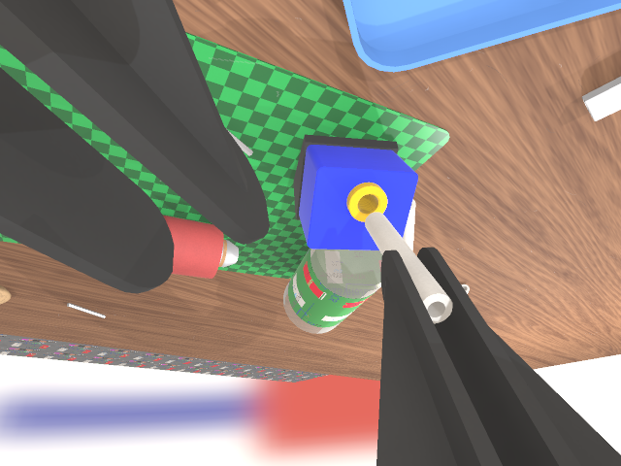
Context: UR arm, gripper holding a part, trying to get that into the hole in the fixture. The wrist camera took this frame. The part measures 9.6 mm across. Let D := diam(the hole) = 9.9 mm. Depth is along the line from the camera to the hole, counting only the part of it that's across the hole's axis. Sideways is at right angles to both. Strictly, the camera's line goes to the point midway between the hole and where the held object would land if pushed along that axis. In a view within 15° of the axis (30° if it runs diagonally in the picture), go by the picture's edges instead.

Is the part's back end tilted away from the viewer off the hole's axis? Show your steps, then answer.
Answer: Tip at x=375, y=222
50 mm back along its center line: x=413, y=277
If it were straight, that would be at x=420, y=294
The difference has a component of 17.2 px toward the viewer
At about 2.32 px/mm, that's 17.2 / 2.32 = 7.4 mm
Its back end leans asin(7.4 / 50) = 9° that way, so its tip points away from the viewer
Final answer: No
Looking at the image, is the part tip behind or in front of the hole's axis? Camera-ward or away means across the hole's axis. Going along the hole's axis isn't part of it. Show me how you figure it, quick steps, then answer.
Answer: Tip at x=375, y=222, hole at x=368, y=204
Gap along the axis ≈ 12.1 mm
Pushed straight in, it lands at x=368, y=210
Its miss has a component of 4.1 px away from the viewer
Scale that way ≈ 1.88 px/mm
Offset = 4.1 / 1.88 = 2.2 mm
Final answer: Behind
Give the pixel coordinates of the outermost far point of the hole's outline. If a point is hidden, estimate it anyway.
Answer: x=373, y=212
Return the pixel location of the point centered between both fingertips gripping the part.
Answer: x=402, y=263
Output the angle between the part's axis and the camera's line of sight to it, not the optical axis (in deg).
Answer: 25°
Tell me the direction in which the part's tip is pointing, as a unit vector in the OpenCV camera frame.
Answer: [-0.09, -0.37, 0.92]
